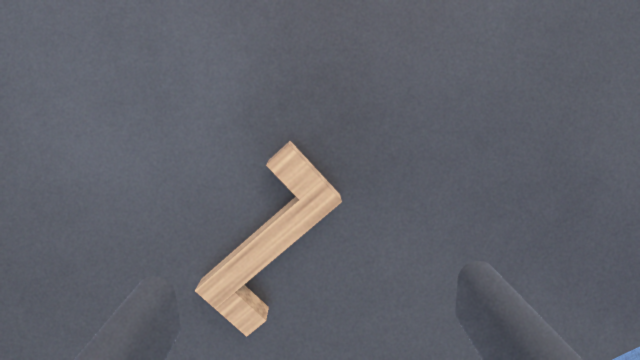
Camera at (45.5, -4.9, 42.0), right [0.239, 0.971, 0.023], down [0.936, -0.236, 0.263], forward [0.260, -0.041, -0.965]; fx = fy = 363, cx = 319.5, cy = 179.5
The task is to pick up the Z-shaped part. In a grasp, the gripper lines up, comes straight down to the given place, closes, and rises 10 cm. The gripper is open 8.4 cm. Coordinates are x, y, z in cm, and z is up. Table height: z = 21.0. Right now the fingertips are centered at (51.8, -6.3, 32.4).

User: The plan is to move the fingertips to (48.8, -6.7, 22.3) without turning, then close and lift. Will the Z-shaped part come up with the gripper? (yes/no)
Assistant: no

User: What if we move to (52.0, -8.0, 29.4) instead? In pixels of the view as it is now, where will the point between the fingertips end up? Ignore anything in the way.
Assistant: (275, 269)

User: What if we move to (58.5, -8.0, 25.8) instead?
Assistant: (315, 343)

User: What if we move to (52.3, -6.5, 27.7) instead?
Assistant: (314, 249)

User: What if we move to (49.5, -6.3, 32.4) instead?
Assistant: (298, 231)

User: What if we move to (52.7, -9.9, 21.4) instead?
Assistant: (260, 220)

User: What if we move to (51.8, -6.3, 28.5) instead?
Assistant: (316, 245)

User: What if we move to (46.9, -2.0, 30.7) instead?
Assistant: (412, 102)

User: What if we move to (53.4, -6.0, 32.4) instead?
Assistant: (339, 342)
